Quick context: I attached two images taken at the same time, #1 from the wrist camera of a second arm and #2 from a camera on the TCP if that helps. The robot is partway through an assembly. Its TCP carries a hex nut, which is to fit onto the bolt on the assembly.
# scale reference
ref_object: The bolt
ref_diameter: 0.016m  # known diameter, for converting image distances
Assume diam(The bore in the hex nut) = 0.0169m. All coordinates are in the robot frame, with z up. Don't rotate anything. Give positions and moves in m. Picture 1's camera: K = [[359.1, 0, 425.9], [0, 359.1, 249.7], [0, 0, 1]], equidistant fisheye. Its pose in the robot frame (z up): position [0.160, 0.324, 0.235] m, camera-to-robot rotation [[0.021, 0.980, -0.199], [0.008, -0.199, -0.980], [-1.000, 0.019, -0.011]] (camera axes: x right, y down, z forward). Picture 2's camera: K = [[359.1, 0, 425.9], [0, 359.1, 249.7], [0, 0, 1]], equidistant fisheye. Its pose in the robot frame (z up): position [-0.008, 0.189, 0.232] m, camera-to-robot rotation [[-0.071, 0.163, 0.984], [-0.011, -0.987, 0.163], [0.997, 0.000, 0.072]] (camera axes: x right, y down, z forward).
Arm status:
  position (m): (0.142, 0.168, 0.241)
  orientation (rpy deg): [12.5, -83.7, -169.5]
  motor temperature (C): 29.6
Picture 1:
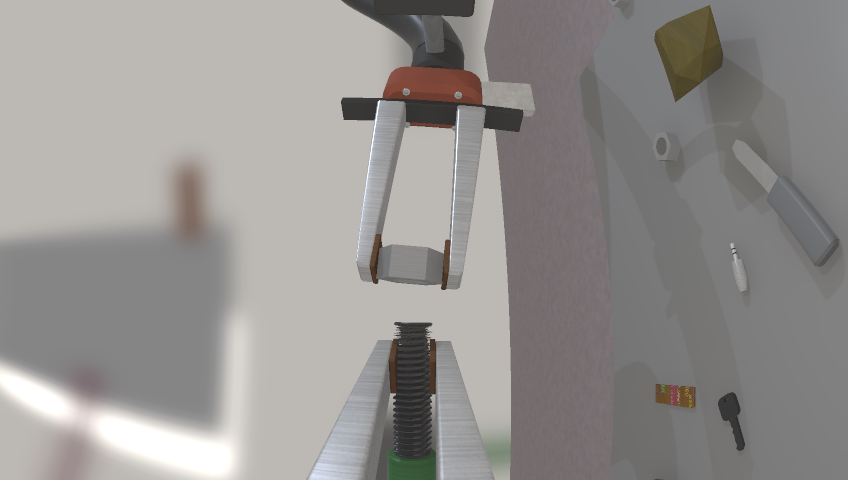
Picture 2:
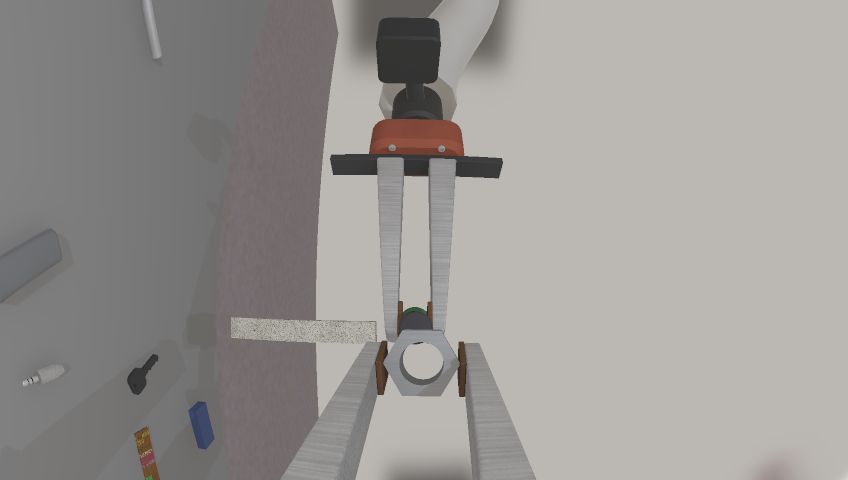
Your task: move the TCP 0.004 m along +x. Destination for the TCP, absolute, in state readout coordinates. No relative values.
(0.146, 0.168, 0.241)

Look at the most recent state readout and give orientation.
[12.5, -83.7, -169.5]
